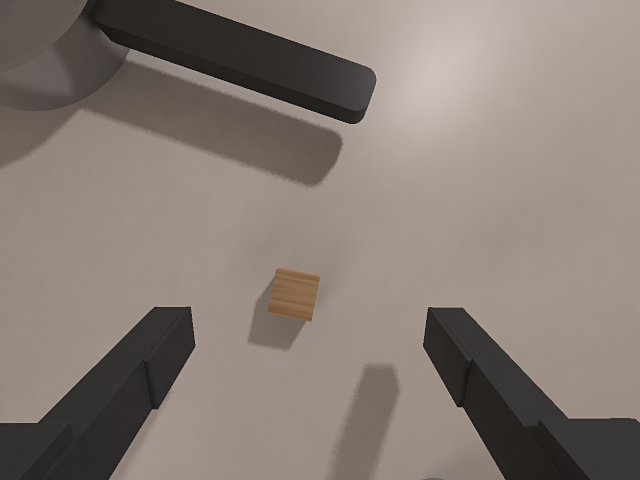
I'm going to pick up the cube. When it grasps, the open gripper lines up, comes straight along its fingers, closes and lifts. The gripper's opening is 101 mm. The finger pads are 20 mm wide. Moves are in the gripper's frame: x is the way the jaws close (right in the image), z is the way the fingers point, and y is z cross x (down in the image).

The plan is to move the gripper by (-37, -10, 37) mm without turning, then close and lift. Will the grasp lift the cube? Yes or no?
Yes

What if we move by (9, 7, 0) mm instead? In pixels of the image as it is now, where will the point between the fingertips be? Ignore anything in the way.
(330, 340)

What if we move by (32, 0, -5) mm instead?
(385, 333)

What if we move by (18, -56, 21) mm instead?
(350, 191)

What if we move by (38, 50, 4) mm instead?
(386, 409)

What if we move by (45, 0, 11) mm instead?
(405, 313)

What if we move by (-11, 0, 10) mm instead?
(287, 315)
